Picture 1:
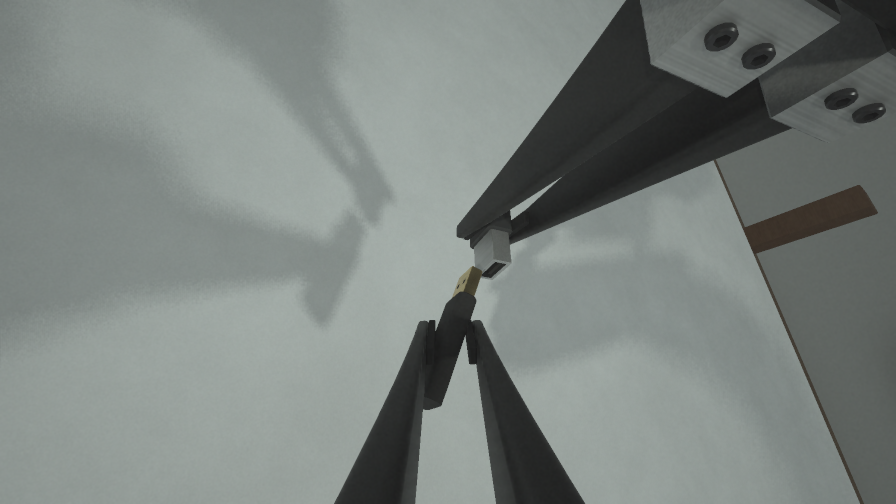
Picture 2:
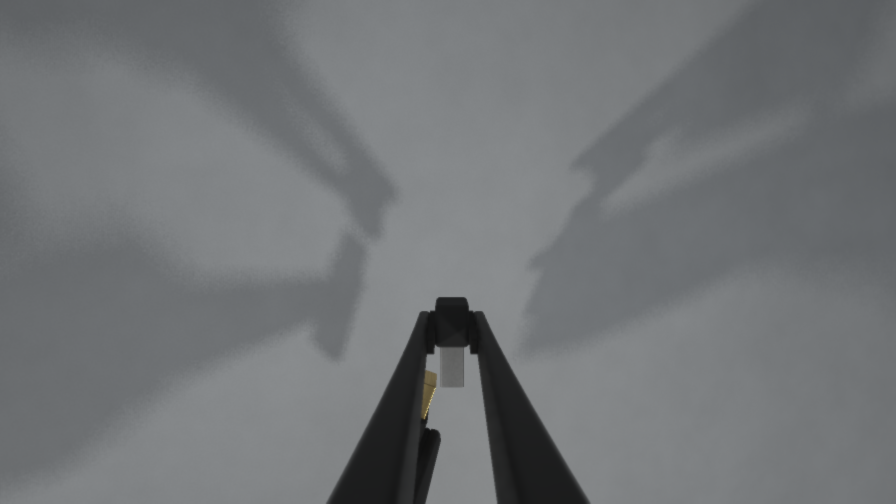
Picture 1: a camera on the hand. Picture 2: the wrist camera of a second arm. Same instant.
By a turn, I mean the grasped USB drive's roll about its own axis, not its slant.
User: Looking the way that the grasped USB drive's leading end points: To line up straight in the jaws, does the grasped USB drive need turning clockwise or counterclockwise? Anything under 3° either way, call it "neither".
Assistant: counterclockwise
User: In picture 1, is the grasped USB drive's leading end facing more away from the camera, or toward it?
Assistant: away
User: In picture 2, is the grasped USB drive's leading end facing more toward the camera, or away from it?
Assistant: toward
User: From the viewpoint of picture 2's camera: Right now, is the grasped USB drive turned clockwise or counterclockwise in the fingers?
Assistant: counterclockwise
